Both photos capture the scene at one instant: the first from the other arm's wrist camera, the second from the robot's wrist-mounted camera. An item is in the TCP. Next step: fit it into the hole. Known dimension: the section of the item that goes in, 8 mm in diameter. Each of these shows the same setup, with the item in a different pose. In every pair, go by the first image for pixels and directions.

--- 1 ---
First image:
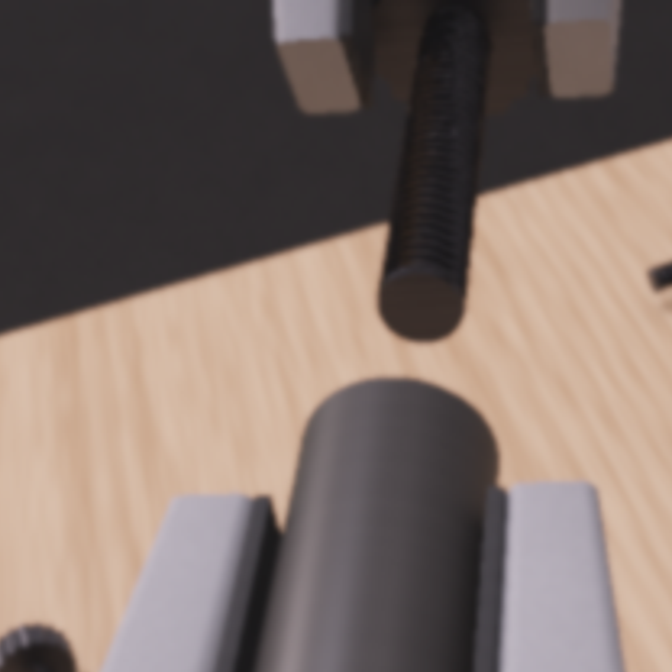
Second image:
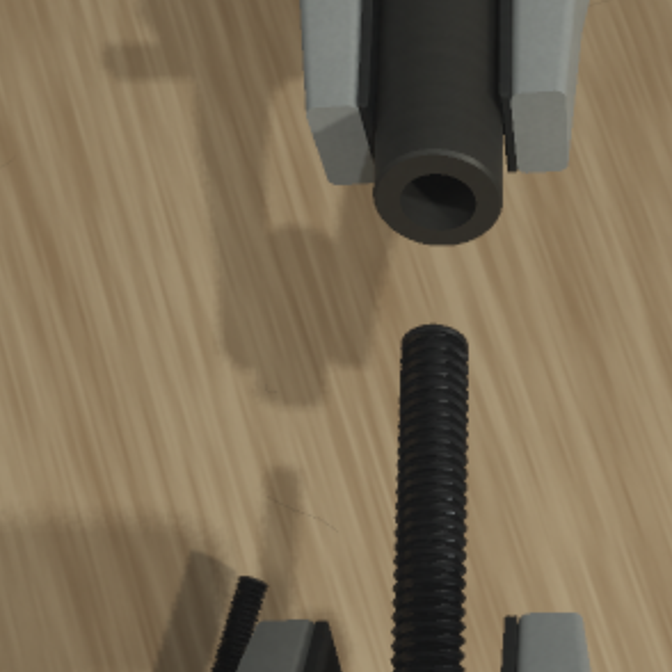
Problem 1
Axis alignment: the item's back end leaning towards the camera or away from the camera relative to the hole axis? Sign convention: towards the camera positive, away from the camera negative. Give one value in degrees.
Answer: 0
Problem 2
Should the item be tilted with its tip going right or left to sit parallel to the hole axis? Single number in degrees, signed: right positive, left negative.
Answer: 0
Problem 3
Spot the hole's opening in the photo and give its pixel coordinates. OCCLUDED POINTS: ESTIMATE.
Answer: [401, 453]

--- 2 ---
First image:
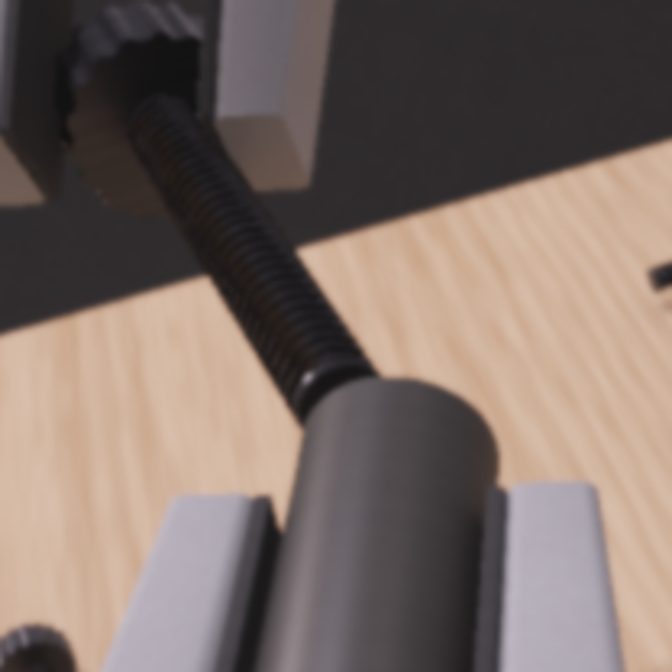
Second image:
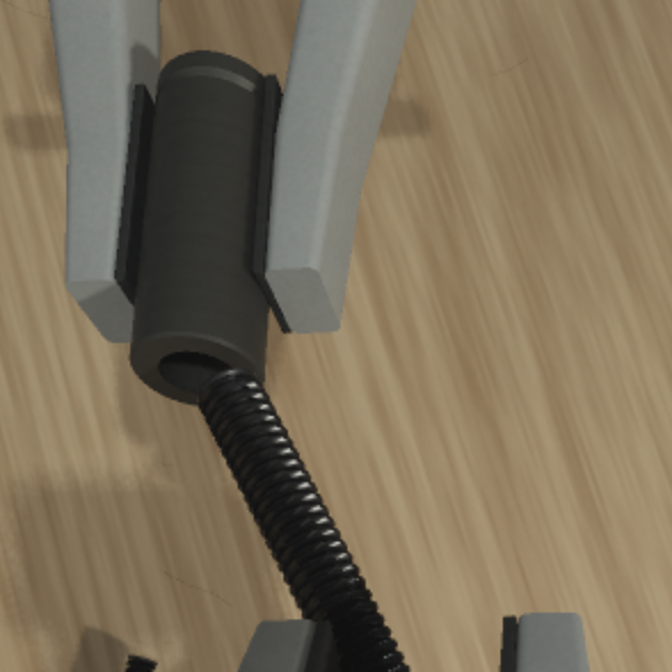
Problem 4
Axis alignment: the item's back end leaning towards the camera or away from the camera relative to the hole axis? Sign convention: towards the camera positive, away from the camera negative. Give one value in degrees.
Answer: -7
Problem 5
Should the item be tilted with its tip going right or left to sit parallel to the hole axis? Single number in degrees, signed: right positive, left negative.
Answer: -27
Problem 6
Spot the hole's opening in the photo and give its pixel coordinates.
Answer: [401, 453]
